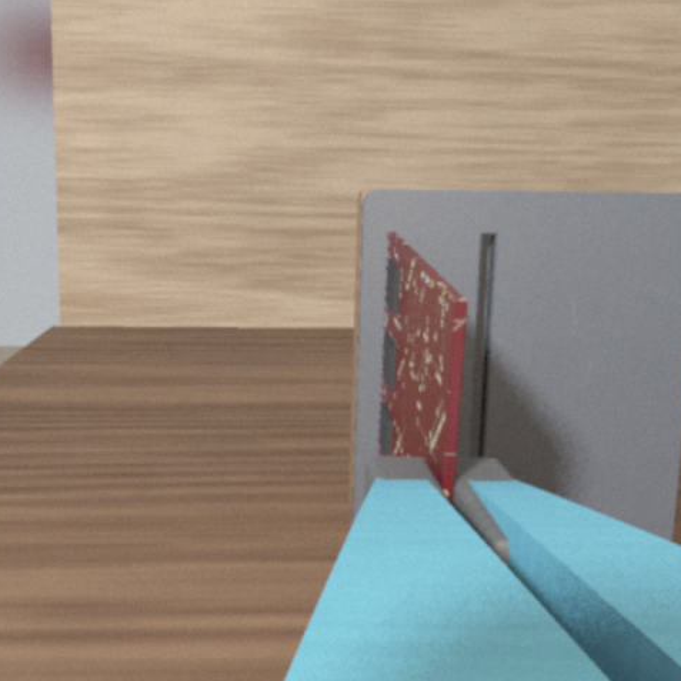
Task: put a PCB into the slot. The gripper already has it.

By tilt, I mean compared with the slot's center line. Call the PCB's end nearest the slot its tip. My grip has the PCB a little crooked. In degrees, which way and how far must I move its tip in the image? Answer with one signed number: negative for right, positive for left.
-4°
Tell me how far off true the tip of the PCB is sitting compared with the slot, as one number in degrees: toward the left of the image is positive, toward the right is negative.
4°
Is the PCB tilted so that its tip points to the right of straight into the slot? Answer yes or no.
no
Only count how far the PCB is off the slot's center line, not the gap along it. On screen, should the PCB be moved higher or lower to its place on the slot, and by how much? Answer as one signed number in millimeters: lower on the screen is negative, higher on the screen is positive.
-1.5 mm
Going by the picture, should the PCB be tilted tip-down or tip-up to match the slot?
tip-down
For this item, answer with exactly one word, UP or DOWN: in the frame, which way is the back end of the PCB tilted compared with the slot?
DOWN
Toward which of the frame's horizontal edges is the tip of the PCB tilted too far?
Toward the top edge
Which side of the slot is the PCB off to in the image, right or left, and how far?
Left, 20.1 mm
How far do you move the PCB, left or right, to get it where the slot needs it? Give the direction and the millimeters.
20.1 mm right
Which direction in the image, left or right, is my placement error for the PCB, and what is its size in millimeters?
Left, 20.1 mm
